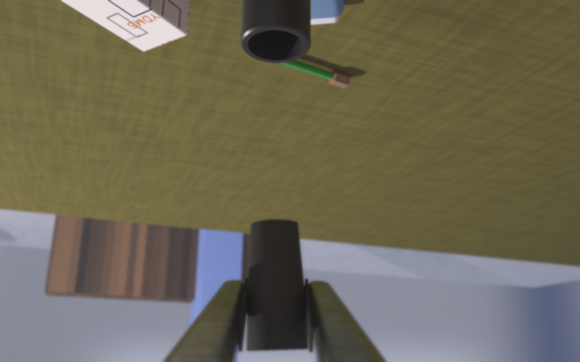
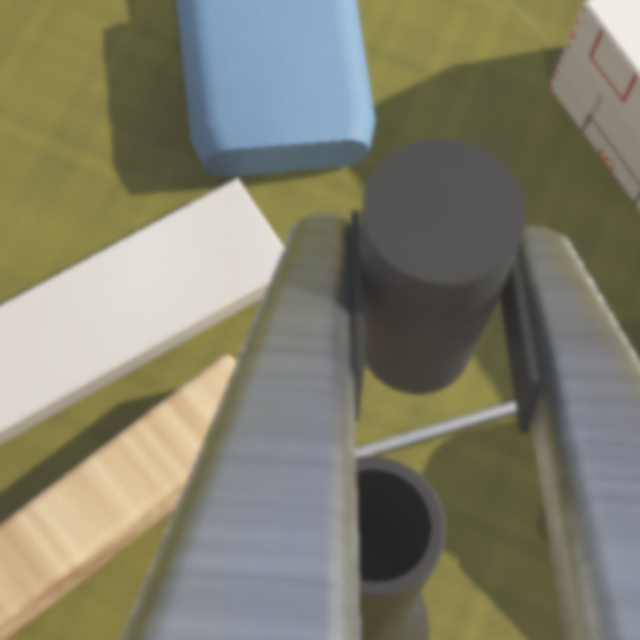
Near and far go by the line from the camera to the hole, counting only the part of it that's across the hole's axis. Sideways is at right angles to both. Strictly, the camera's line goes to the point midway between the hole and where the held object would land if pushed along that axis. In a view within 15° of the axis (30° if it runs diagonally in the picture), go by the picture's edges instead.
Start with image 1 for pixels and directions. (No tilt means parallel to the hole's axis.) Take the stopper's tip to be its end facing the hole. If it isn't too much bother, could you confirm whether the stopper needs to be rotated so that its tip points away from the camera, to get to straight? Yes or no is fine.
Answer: Yes

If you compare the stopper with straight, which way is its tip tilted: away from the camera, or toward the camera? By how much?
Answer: Toward the camera, 2 degrees

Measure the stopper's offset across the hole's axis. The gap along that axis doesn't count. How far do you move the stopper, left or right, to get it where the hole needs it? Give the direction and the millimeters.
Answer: 0.6 mm left

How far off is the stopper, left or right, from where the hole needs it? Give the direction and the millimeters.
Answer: 0.6 mm right

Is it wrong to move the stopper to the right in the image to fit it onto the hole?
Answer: Yes

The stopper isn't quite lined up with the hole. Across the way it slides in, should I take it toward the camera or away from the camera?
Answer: toward

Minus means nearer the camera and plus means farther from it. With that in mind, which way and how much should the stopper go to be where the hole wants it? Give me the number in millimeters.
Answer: -6.5 mm

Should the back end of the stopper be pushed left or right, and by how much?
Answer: Left, 2°

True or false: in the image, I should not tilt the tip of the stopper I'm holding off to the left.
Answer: True

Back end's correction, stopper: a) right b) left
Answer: b
